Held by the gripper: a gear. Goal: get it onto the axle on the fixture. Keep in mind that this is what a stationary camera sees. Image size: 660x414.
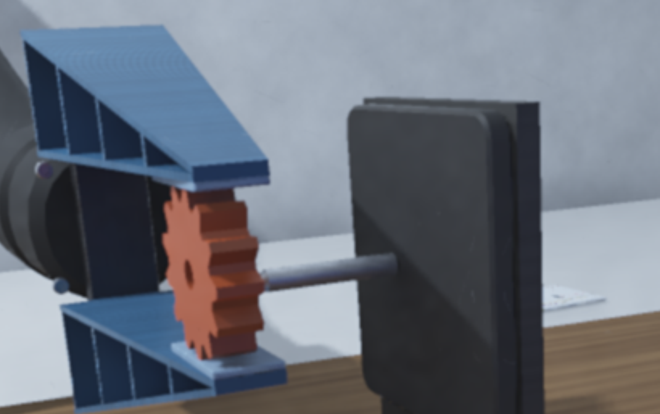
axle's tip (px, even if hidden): (260, 281)
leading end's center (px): (234, 268)
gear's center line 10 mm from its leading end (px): (192, 274)
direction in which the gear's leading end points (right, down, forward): [0.90, -0.18, 0.41]
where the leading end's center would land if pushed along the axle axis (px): (287, 262)
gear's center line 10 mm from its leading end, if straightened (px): (192, 274)
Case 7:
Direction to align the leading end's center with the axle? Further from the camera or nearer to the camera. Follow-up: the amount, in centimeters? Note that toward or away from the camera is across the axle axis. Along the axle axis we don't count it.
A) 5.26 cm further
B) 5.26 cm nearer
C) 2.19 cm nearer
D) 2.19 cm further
D
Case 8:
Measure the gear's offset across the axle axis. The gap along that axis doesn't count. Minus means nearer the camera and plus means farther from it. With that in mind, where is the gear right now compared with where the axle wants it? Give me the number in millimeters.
-21.9 mm
